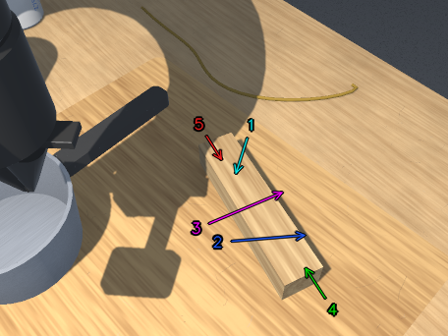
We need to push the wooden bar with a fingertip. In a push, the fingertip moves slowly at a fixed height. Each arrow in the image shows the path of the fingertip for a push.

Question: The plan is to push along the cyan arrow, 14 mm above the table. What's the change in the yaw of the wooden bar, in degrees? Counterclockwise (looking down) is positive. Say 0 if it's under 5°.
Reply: 16
